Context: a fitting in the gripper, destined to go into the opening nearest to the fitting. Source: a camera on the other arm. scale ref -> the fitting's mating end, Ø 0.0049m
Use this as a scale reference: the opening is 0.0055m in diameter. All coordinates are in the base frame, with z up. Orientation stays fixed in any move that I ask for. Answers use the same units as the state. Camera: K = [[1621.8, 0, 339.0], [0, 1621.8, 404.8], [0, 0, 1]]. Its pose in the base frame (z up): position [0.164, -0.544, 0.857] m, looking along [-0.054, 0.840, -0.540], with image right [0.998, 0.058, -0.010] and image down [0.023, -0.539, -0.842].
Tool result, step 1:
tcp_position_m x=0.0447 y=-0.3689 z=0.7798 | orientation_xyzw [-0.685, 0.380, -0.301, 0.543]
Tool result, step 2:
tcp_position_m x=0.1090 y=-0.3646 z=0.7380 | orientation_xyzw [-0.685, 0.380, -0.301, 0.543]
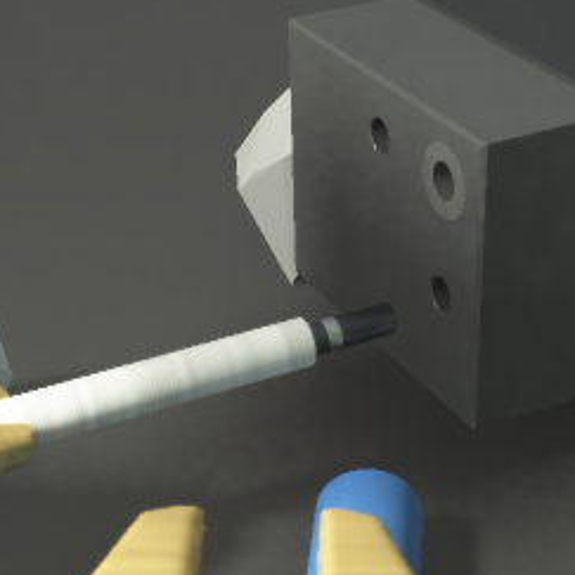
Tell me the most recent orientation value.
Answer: [-0.685, 0.380, -0.301, 0.543]
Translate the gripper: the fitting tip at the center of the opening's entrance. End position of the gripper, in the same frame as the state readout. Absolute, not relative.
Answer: x=0.1164 y=-0.3578 z=0.7382
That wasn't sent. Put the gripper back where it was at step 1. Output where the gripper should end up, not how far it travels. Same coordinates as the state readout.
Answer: x=0.0447 y=-0.3689 z=0.7798
